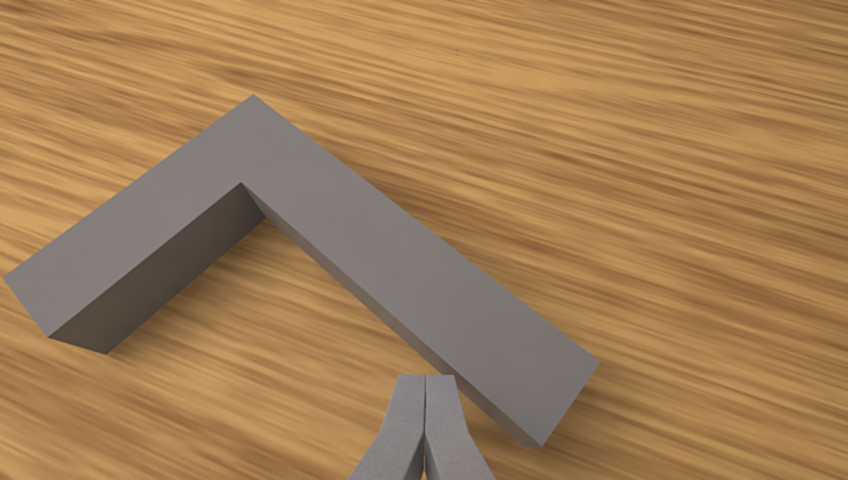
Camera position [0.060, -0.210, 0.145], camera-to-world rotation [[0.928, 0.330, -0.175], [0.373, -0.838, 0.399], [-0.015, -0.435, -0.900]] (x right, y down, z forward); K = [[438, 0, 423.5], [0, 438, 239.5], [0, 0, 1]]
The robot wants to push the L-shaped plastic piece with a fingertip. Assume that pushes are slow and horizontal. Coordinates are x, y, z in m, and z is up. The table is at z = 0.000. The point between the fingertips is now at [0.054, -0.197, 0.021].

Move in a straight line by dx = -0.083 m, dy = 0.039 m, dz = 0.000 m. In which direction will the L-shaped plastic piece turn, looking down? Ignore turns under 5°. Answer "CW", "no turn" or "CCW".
no turn

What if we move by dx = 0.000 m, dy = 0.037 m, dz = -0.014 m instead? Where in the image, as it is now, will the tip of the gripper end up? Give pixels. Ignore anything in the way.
[468, 287]

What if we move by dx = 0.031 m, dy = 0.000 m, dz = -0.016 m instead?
[525, 439]

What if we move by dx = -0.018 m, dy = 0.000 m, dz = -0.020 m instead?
[375, 378]
